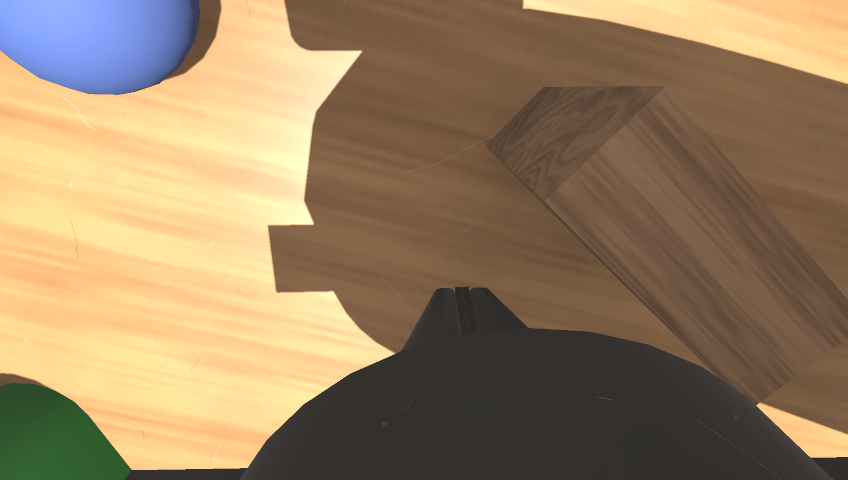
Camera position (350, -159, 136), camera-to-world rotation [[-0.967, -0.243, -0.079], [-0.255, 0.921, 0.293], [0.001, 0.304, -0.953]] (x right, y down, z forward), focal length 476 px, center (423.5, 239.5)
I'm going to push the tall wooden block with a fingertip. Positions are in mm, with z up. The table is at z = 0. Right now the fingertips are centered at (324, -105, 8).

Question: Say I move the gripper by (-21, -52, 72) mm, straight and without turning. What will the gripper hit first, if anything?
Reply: The tall wooden block

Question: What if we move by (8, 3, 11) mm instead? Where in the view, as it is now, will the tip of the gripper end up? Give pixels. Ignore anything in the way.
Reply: (432, 318)

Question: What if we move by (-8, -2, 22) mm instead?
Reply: (499, 338)
